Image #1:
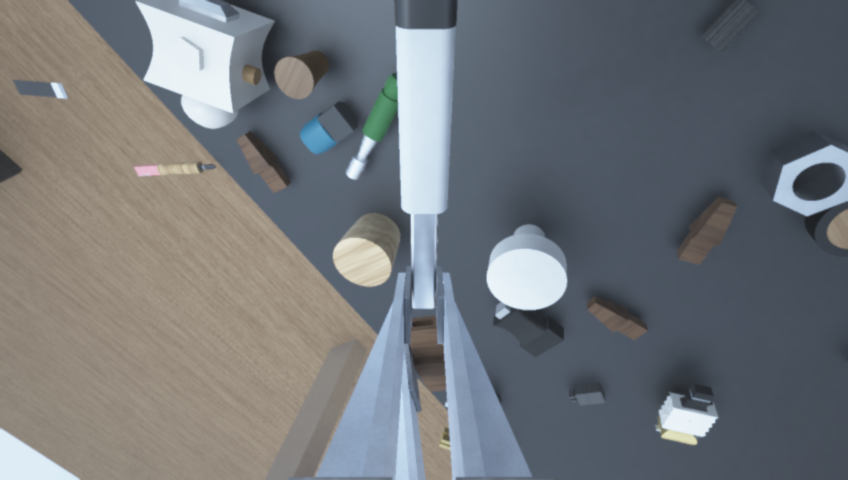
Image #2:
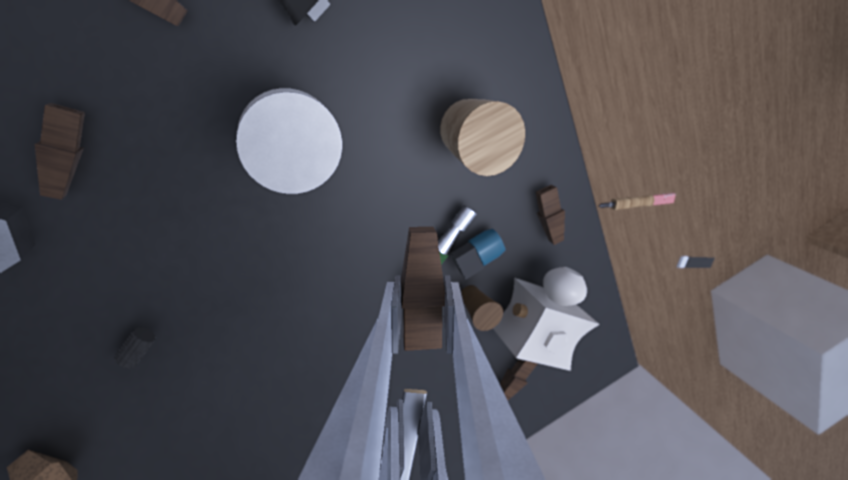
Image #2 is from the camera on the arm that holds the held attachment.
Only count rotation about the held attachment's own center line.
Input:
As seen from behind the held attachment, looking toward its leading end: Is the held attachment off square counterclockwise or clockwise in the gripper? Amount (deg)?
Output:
7° counterclockwise
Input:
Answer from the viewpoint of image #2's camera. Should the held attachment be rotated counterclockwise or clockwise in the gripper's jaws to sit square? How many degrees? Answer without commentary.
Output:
7° clockwise
